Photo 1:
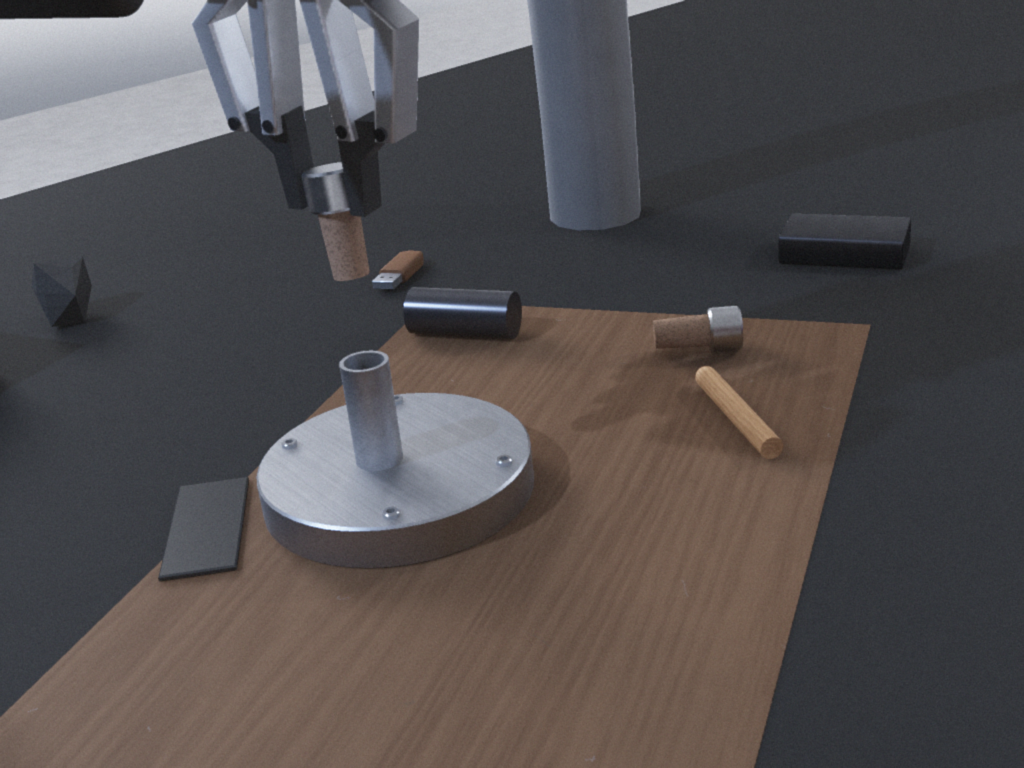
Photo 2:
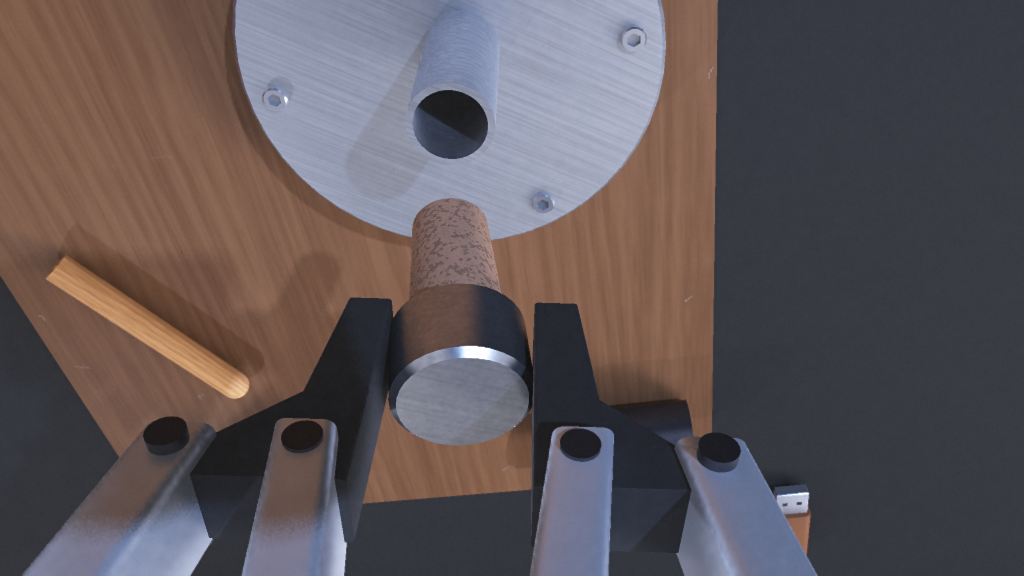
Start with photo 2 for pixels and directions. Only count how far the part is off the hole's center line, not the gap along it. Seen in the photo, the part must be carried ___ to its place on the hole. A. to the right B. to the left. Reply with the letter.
B
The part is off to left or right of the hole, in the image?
Right
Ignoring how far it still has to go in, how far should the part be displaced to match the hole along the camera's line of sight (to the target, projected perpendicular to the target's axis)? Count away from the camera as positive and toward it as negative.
-3.1 mm
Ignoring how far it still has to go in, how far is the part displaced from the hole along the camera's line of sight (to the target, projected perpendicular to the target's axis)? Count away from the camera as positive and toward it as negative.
+3.1 mm
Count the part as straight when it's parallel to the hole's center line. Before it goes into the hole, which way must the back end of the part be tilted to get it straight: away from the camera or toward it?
The back end must be tilted 3° toward the camera.
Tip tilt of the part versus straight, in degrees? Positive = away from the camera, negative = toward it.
-3°
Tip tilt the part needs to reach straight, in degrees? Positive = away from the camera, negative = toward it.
+3°
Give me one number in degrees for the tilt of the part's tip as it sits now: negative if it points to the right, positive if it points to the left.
+7°
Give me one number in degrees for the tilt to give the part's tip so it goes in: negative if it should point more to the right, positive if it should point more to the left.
-7°
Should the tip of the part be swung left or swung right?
It should be swung right.
